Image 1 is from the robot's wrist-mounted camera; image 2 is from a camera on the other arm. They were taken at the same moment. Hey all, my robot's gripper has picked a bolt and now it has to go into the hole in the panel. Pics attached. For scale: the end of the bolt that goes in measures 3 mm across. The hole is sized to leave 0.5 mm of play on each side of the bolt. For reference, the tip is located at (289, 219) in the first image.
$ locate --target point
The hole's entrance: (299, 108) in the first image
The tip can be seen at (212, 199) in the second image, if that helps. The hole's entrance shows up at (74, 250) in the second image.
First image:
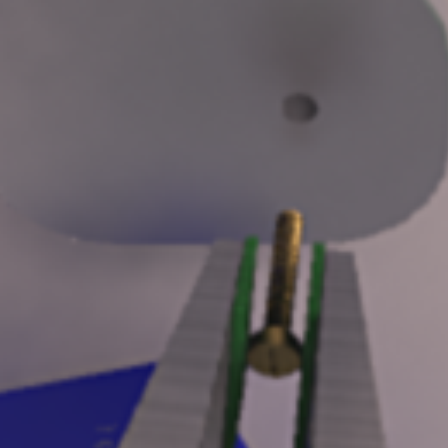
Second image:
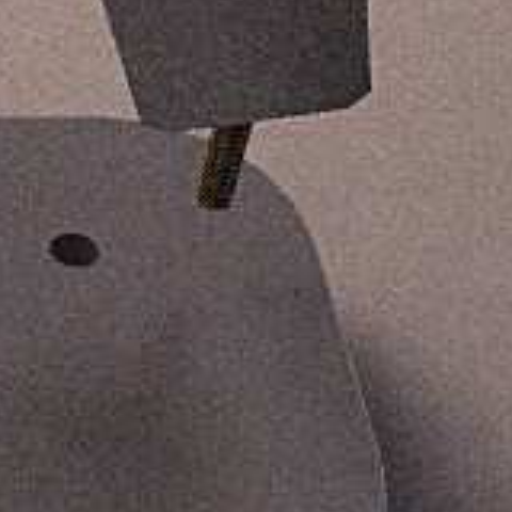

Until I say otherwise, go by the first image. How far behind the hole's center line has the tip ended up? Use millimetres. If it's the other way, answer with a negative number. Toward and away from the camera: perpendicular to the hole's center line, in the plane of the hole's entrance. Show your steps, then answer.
The first image: tip at (289, 219), hole at (299, 108)
The second image: tip at (212, 199), hole at (74, 250)
Let g be the gap along the axis, d the offset away from the first image's camera, and s the offset to the right in the first image
s ≈ 0.3 mm
In the first image it looks 12.0 mm out along the axis: 0.62 g + 0.79 d = 12.0
In the second image it looks 9.6 mm across the axis (right is positive): 0.99 d - 0.16 s = 9.6
Solving: g = 6.9 mm, d = 9.7 mm
Answer: +9.7

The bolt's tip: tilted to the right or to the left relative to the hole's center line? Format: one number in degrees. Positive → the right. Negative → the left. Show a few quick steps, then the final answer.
Tip at (289, 219)
20 mm back along its center line: (274, 354)
If it were straight, that would be at (274, 354)
The difference has a component of 0.0 px to the left
At about 10.14 px/mm, that's 0.0 / 10.14 = 0.0 mm
Its rear end leans asin(0.0 / 20) = 0° that way
Answer: 0

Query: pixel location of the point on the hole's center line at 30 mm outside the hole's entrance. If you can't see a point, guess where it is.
(276, 307)

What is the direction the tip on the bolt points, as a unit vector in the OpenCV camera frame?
[0.10, -0.65, 0.76]

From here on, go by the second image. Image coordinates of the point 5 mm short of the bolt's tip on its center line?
(225, 153)

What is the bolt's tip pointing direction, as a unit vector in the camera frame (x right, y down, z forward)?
[-0.04, 0.72, 0.70]

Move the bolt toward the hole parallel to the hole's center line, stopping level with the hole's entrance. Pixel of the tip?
(195, 262)

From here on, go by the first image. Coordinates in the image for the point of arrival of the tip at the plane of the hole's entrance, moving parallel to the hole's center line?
(294, 177)
